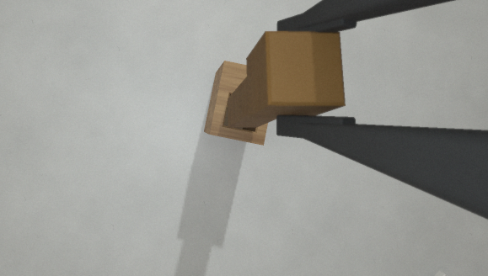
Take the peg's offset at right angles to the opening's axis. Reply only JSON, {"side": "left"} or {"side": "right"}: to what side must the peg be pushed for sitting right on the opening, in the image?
{"side": "right"}
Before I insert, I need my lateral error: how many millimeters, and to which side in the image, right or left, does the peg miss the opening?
1.1 mm, left
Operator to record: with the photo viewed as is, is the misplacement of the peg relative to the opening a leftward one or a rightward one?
Leftward
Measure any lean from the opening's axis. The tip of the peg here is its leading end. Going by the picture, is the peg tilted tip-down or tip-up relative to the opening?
tip-down
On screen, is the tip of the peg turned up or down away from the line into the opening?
down
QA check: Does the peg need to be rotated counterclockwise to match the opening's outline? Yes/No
No
